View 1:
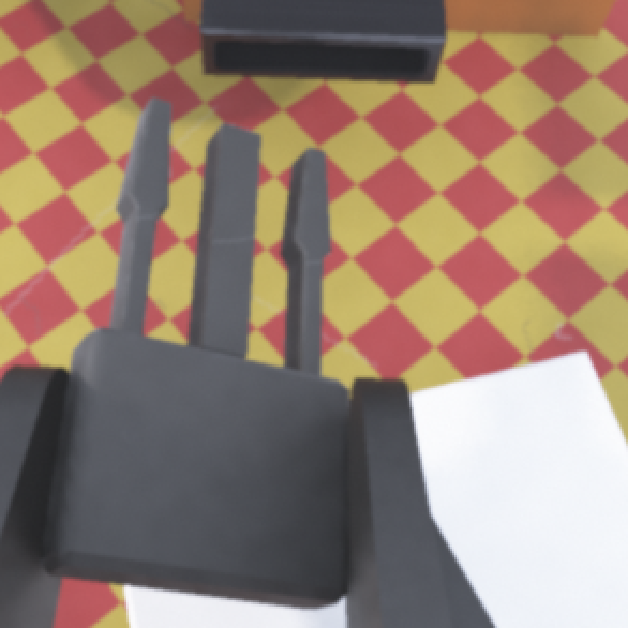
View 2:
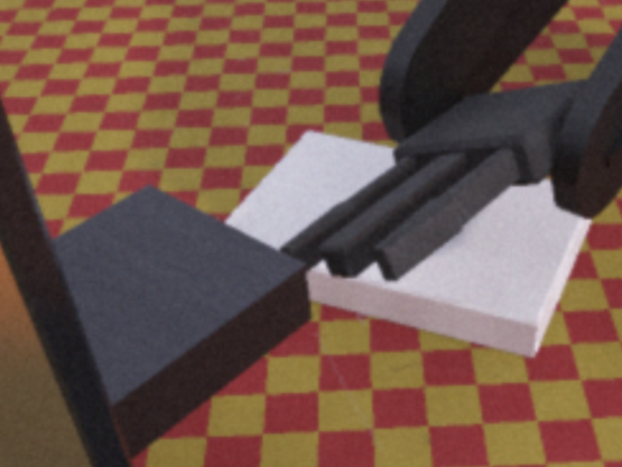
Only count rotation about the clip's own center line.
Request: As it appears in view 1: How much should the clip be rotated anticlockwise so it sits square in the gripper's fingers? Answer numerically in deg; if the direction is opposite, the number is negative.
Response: 24.7
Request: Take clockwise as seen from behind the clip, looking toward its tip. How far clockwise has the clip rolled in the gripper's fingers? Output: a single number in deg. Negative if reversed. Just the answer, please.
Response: 24.7
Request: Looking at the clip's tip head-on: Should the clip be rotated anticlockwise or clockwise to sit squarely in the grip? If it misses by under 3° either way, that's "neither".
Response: Clockwise
